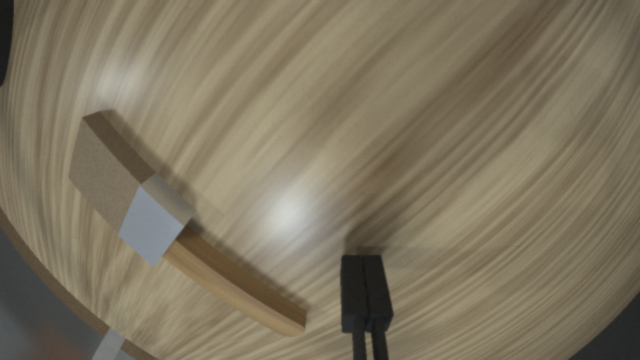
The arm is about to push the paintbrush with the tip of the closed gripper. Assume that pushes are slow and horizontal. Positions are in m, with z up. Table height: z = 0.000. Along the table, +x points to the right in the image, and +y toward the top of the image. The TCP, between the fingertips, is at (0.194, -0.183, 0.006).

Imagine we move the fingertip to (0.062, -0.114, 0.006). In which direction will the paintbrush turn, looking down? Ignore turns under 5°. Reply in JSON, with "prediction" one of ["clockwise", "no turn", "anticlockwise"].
{"prediction": "anticlockwise"}

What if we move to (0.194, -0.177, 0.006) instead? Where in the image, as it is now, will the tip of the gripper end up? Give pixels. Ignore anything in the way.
(361, 255)

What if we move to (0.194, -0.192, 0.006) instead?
(358, 278)

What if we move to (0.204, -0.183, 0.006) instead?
(381, 264)
